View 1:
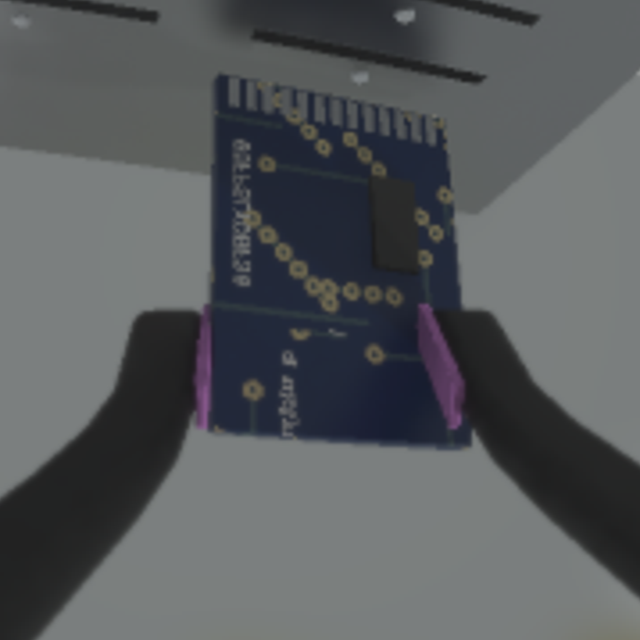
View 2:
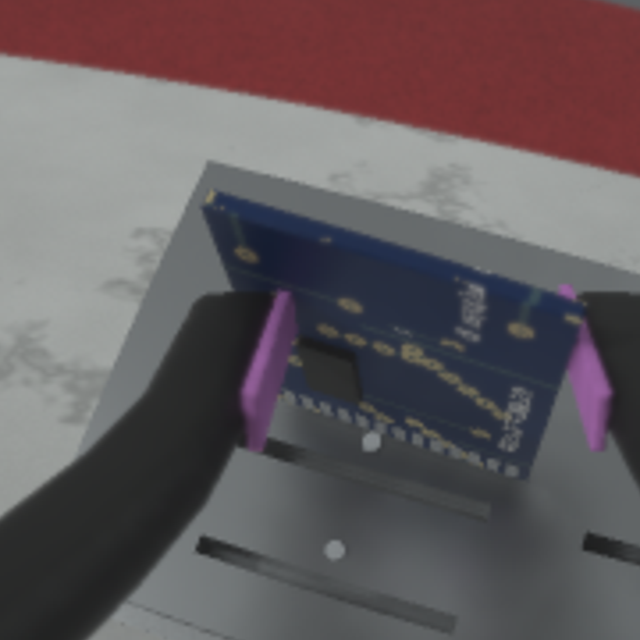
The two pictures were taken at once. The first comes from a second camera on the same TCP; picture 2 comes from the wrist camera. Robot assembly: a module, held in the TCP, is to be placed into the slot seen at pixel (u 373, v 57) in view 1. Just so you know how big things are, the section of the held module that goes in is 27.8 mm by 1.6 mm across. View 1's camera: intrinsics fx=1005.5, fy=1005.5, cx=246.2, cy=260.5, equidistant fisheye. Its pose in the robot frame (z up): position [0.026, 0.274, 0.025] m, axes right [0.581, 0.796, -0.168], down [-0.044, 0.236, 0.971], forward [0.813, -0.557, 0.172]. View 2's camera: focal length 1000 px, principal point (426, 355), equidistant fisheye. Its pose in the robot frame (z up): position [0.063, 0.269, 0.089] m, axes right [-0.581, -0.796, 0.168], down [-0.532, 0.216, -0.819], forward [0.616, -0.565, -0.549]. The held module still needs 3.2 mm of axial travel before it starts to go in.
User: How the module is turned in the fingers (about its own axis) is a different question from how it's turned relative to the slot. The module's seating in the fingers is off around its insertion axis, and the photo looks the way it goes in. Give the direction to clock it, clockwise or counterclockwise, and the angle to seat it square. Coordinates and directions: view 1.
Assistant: counterclockwise, 19°

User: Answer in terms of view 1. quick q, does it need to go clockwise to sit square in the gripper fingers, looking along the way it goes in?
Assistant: no

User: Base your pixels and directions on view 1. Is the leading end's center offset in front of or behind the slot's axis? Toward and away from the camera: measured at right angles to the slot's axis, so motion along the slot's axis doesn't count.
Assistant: behind

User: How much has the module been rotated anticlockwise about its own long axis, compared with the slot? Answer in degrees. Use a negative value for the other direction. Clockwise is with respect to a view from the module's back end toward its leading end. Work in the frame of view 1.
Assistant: -2
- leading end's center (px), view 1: (333, 98)
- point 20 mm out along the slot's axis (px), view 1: (384, 218)
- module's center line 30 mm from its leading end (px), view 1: (344, 353)
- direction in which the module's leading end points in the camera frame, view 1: [0.00, -0.92, 0.40]
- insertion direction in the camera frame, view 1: [0.00, -0.92, 0.40]
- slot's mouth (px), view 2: (360, 475)
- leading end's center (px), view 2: (401, 432)
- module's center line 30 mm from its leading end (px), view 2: (392, 308)
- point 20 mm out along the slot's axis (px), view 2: (346, 412)
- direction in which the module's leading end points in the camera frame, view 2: [0.00, 0.39, 0.92]
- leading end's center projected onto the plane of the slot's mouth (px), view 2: (402, 442)
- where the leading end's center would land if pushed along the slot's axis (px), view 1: (332, 75)

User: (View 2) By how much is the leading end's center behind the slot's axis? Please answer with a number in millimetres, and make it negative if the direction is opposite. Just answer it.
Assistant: 3.0

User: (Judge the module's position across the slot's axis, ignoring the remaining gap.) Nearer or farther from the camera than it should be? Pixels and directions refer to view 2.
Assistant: farther
